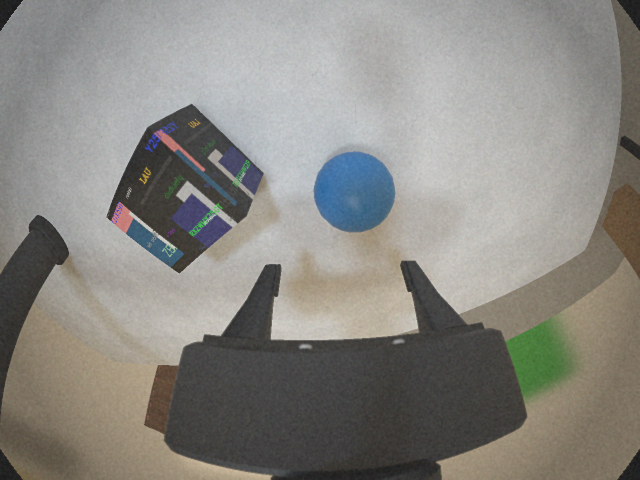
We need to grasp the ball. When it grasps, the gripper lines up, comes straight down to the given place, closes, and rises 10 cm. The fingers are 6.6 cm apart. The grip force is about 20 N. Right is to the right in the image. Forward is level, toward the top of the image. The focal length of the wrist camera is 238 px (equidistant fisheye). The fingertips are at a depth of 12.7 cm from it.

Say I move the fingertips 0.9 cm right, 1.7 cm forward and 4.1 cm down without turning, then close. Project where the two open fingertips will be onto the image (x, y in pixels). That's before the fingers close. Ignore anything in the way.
(300, 198) and (402, 197)

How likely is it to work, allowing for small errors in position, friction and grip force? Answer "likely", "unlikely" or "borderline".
likely
